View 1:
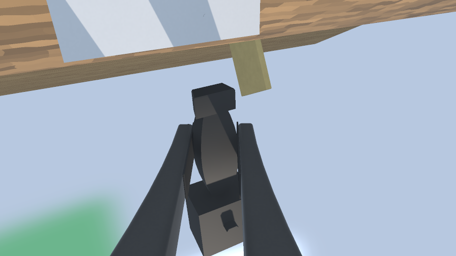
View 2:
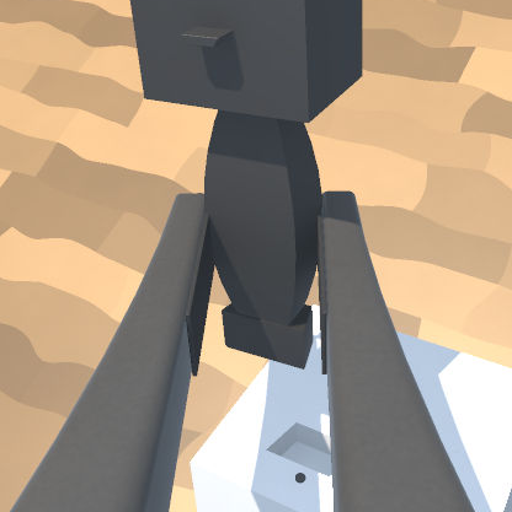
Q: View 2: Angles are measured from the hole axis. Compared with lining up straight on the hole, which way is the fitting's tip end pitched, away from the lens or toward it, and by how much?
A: Toward the lens, 4°

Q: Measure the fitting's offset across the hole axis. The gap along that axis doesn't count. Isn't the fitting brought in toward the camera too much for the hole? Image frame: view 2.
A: No

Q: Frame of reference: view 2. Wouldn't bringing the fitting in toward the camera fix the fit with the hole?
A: Yes

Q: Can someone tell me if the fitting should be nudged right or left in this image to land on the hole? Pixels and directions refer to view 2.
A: It should be nudged right.

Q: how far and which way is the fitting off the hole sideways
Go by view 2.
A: 7.7 mm left

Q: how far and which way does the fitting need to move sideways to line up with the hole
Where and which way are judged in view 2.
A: 7.7 mm right

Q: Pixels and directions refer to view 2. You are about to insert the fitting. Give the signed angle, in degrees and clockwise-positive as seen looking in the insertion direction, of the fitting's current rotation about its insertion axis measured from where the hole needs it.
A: -3°

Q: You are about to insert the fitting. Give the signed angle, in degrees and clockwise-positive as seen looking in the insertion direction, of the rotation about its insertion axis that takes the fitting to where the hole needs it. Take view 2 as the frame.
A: +3°
